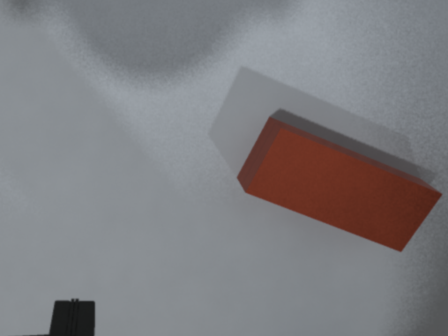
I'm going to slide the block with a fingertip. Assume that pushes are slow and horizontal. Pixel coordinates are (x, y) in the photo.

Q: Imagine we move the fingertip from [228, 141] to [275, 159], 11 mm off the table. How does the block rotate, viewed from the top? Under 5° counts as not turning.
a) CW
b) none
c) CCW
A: b
